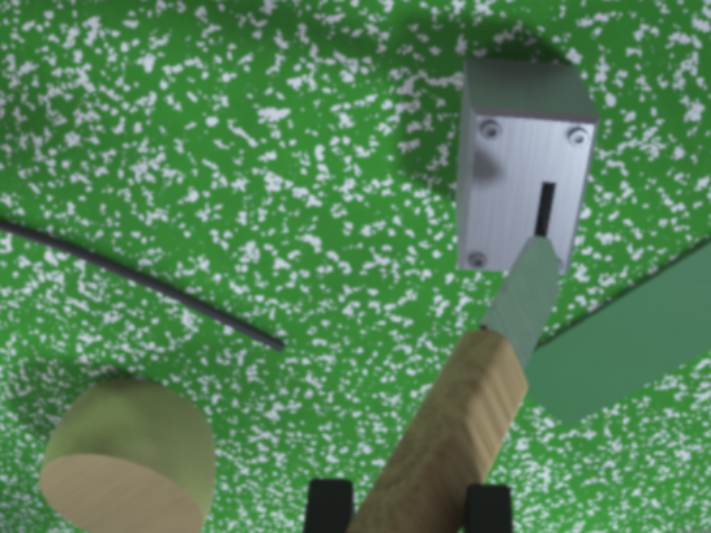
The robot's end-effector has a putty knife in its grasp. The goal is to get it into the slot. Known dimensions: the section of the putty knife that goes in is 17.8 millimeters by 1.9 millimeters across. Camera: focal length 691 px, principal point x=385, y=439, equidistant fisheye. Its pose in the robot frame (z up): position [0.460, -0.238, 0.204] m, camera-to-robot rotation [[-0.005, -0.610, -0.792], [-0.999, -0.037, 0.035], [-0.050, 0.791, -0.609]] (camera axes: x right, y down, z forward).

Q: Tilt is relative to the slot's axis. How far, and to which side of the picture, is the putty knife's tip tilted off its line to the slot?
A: 22.0° to the right

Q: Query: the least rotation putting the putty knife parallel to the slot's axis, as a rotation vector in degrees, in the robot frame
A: [23, 0, 0]

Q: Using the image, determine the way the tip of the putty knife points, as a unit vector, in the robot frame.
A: [0.01, -0.39, -0.92]

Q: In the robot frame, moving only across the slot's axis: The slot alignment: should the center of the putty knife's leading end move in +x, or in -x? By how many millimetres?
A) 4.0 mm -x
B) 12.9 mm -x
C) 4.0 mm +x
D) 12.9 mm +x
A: A

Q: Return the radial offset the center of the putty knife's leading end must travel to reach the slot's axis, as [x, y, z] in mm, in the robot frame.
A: [-4.0, -1.4, 0.0]

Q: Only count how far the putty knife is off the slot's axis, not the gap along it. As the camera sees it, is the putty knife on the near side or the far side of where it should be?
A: the near side

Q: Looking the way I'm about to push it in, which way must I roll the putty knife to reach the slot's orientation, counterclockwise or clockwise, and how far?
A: Clockwise, 28.3°.

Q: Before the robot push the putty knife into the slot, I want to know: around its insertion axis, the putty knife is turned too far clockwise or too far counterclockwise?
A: Too far counterclockwise

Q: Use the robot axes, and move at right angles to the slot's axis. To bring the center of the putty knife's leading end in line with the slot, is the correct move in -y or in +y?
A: -y

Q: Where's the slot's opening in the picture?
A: x=544, y=211

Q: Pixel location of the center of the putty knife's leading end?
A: x=552, y=250

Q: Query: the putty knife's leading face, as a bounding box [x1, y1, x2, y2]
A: [546, 238, 558, 261]

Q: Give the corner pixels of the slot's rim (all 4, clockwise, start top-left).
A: x=542, y=181, x=556, y=182, x=546, y=239, x=532, y=239

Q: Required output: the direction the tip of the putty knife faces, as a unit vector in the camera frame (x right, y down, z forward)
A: [0.44, -0.72, 0.54]

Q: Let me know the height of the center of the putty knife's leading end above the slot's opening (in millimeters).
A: 24.0 mm

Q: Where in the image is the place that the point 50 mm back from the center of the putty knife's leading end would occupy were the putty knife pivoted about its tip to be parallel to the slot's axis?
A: x=581, y=398
